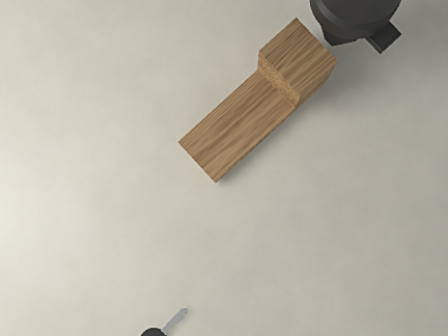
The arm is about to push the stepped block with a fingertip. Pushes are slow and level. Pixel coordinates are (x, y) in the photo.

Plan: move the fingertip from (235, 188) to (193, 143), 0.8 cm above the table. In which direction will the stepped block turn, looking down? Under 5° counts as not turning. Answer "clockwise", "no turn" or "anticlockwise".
clockwise
